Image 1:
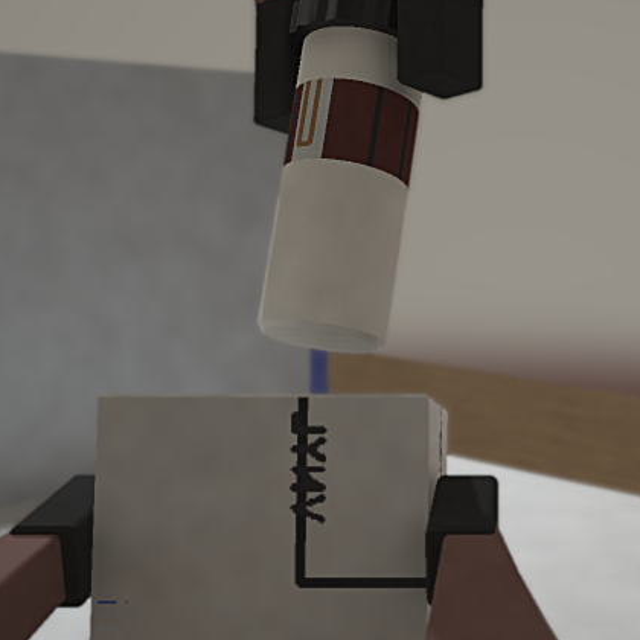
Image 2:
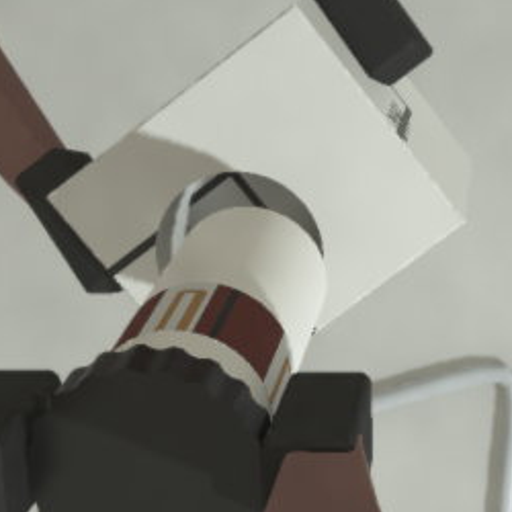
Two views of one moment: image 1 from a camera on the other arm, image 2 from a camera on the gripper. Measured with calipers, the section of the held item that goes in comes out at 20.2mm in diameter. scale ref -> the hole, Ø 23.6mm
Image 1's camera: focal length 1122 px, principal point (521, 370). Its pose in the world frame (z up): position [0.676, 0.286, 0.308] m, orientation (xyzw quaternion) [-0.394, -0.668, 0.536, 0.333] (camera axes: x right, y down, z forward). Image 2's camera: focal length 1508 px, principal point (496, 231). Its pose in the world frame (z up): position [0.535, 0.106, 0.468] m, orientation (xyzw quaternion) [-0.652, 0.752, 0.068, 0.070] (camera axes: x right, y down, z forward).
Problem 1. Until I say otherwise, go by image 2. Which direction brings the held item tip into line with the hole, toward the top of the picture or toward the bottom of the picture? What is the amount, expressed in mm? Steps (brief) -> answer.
Leading end at (252, 274), hole at (239, 253)
Gap along the axis ≈ 10.1 mm
Pushed straight in, it lands at (264, 255)
Its miss has a component of 2.1 px toward the bottom of the picture
Scale that way ≈ 6.91 px/mm
Offset = 2.1 / 6.91 = 0.3 mm
Answer: 0.3 mm up
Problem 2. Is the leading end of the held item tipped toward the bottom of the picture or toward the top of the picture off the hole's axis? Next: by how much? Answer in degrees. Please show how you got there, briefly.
Leading end at (252, 274)
50 mm back along its center line: (156, 463)
If it were straight, that would be at (175, 403)
The difference has a component of 62.1 px toward the bottom of the picture
At about 9.22 px/mm, that's 62.1 / 9.22 = 6.7 mm
Its back end leans asin(6.7 / 50) = 8° that way, so its leading end points toward the top of the picture
Answer: 8° up
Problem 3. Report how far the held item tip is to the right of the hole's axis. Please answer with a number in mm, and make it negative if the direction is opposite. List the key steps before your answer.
Leading end at (252, 274), hole at (239, 253)
Gap along the axis ≈ 10.1 mm
Pushed straight in, it lands at (264, 255)
Its miss has a component of 24.7 px to the right
Scale that way ≈ 7.13 px/mm
Offset = 24.7 / 7.13 = 3.5 mm
Answer: 3.5
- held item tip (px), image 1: (321, 340)
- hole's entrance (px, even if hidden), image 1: (334, 404)
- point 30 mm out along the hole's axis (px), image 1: (337, 212)
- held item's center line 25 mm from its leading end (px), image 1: (344, 189)
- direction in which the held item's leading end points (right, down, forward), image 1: [-0.12, 0.98, -0.17]
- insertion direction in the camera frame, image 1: [0.00, 1.00, -0.09]
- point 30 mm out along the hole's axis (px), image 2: (198, 315)
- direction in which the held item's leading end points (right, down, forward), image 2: [0.05, -0.36, 0.93]
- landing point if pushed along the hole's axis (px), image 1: (320, 405)
